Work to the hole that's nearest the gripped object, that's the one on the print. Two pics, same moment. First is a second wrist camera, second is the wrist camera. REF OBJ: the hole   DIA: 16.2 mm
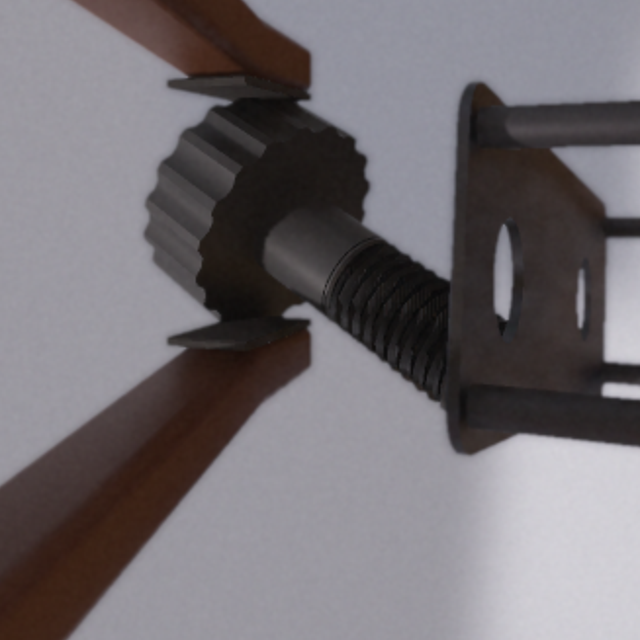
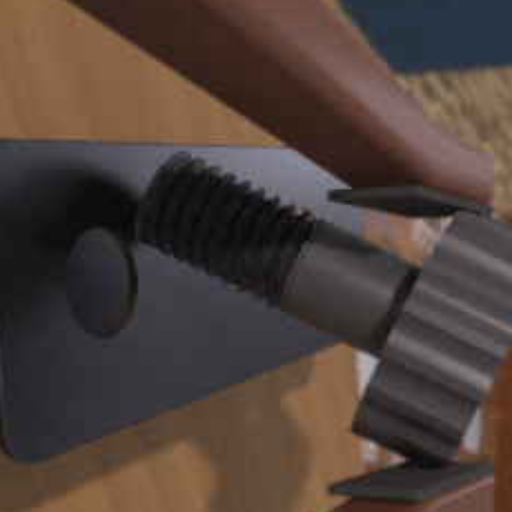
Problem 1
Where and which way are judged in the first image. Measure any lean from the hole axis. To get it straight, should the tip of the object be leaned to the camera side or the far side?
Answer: Lean it 12.9° to the far side.
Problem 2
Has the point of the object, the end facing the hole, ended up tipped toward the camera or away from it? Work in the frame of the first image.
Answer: Toward the camera
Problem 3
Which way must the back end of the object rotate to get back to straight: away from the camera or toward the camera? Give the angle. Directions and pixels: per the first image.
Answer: Toward the camera, 12.9°
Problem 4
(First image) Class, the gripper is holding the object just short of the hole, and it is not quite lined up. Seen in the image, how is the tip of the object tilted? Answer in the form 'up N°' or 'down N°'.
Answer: down 28.6°
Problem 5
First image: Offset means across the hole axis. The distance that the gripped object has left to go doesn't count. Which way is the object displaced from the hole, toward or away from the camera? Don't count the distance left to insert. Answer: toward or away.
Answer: away
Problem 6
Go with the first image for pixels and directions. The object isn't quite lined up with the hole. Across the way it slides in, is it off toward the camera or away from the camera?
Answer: away
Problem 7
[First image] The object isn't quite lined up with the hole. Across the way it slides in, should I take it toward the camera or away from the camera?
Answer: toward
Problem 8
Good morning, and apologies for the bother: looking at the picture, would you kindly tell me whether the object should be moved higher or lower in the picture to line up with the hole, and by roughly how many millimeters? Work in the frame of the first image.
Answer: Higher, by 12.1 mm
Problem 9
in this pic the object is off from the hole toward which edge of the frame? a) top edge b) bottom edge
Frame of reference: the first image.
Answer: b
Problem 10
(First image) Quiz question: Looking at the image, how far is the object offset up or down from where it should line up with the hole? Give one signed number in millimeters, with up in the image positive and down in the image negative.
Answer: -12.1 mm
